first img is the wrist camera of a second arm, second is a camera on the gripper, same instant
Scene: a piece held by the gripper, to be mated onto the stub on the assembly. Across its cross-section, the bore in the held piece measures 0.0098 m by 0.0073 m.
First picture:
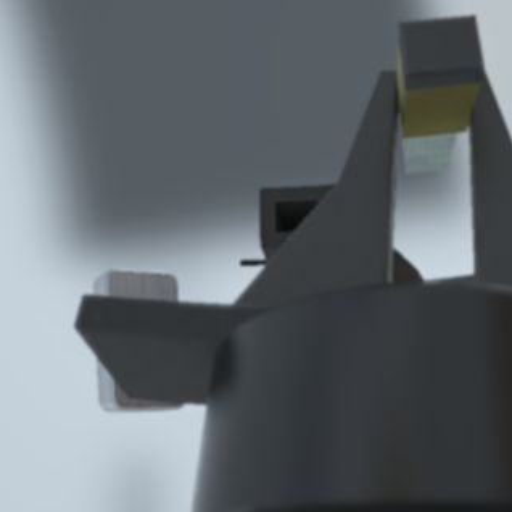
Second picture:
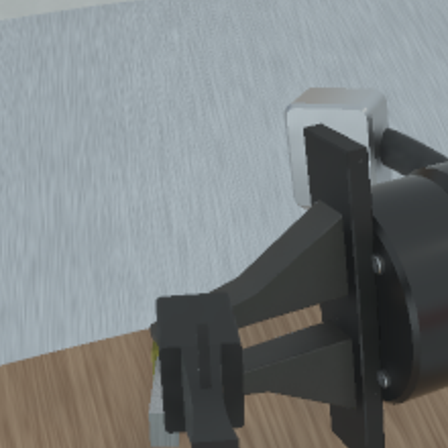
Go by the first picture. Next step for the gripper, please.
Swing the piece's rear end 3 degrees right and 5 degrees away from the camera, pivoting on its leading end. Roll it 2 degrees clockwise, as seen from its rear end. Shift the piece 29.7 mm right and 6.7 mm away from the camera. Then guide it straight on.
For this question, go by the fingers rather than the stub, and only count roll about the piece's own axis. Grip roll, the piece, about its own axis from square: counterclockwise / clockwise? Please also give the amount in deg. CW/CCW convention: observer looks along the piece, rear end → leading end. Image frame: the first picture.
Counterclockwise, 2 degrees
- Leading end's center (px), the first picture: [297, 216]
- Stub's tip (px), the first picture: [425, 156]
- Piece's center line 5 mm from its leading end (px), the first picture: [298, 223]
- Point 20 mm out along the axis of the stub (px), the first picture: [421, 181]
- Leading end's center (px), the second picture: [194, 333]
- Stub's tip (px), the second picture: [164, 430]
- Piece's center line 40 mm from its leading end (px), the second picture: [208, 431]
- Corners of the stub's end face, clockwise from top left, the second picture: [148, 412], [178, 412], [179, 447], [150, 447]
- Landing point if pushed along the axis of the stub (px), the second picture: [196, 311]
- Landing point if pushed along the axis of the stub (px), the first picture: [291, 205]
